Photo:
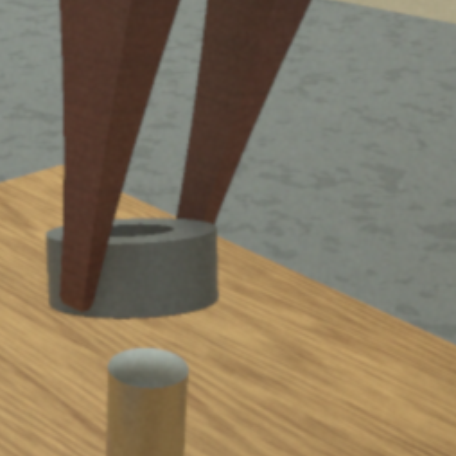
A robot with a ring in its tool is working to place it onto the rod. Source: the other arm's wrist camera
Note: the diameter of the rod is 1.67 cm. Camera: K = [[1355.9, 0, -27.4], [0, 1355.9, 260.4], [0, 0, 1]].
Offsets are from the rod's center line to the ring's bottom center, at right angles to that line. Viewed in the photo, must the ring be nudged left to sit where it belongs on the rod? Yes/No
No

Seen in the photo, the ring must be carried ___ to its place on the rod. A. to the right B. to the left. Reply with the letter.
A

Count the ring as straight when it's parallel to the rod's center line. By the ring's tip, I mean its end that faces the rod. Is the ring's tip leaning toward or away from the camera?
It's leaning toward the camera.

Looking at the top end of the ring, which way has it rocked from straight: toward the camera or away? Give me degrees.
Away from the camera, 16°

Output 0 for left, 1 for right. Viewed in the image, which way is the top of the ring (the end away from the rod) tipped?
0
